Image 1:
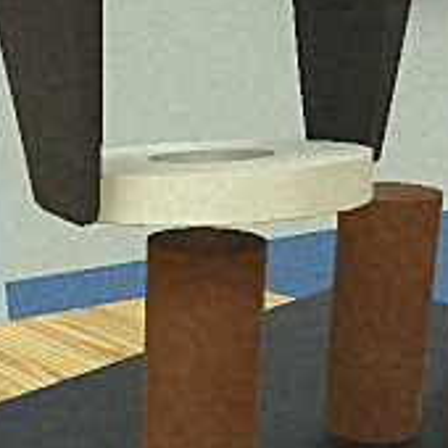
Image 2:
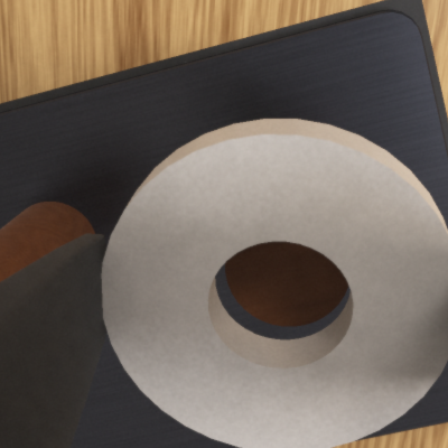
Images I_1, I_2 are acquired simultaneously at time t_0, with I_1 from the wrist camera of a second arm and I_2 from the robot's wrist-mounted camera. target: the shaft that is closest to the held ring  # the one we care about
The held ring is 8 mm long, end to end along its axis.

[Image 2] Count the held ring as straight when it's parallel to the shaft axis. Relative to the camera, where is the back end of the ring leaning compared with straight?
Away from the camera
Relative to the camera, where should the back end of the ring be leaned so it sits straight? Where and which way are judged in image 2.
Toward the camera
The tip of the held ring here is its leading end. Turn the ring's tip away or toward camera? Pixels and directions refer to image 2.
away
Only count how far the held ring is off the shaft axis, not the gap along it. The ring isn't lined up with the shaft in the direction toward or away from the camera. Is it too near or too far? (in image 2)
Too near
